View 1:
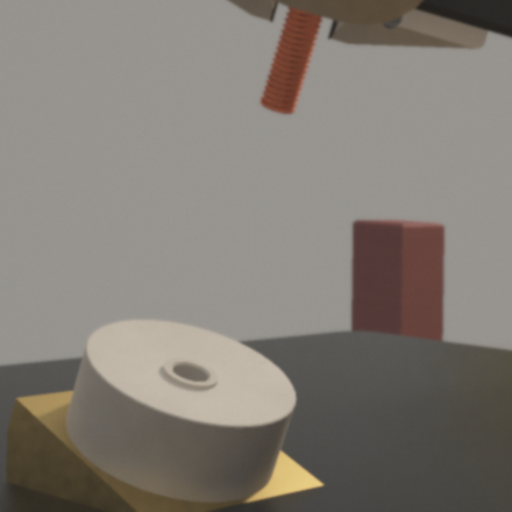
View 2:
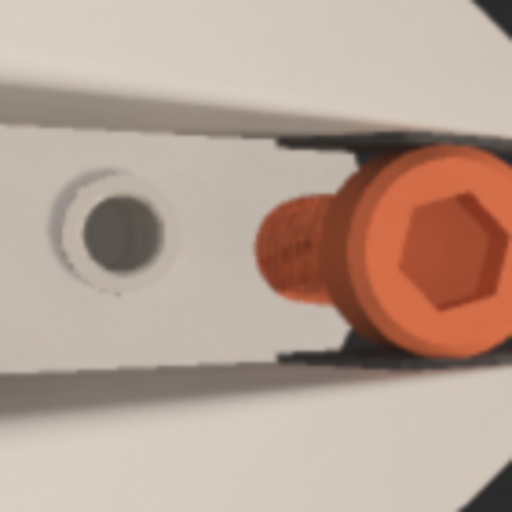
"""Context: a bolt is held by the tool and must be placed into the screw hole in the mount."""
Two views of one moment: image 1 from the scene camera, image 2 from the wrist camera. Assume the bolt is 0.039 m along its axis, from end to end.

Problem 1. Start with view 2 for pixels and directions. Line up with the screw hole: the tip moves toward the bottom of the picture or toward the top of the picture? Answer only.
Up
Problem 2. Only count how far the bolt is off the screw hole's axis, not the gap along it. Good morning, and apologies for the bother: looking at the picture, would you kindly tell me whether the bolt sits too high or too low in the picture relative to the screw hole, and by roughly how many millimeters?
Too low, by 1.9 mm
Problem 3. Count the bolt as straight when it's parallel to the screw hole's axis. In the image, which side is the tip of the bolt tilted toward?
Right
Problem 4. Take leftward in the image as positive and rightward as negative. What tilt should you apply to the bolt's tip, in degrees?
2°
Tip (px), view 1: (276, 107)
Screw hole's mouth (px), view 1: (190, 371)
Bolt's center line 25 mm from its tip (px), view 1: (303, 20)
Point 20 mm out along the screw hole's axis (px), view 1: (209, 309)
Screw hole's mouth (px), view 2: (122, 233)
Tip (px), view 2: (304, 249)
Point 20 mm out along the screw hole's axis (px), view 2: (156, 233)
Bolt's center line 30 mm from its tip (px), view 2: (414, 251)
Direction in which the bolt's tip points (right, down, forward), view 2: [-0.35, -0.03, 0.93]
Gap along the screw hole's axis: 81.5 mm
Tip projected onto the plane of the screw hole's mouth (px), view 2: (118, 247)
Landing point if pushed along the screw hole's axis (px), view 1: (197, 374)
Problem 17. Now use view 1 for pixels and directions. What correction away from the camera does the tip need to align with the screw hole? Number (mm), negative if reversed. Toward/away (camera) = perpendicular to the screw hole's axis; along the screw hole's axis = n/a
0.5
